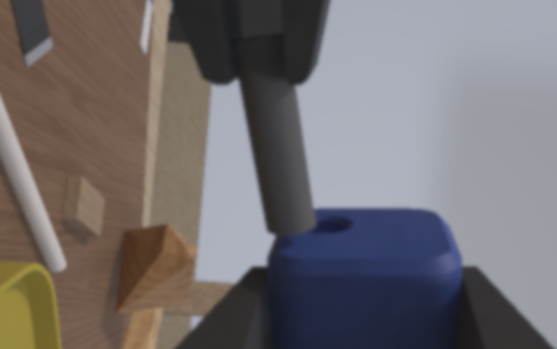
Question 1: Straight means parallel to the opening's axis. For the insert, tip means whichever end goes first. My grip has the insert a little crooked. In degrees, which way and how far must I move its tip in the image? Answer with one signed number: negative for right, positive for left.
6°

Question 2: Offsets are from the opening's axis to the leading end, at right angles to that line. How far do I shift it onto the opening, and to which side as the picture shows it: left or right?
5.9 mm to the right

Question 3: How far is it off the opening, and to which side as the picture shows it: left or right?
5.9 mm to the left

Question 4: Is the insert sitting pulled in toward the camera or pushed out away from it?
Pulled in toward the camera, 8.3 mm.
